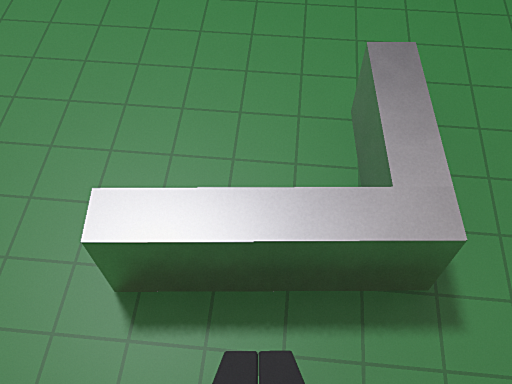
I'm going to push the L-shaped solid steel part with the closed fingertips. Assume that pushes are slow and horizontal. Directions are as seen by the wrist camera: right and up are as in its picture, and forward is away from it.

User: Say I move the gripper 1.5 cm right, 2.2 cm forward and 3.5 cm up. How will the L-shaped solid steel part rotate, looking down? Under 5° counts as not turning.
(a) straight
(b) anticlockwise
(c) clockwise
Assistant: a

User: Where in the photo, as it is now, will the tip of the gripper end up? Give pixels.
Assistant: (307, 238)

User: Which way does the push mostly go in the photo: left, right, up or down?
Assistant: up

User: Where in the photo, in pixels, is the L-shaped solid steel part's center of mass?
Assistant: (320, 202)

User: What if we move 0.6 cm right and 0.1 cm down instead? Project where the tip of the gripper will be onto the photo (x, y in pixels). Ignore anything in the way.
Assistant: (283, 383)
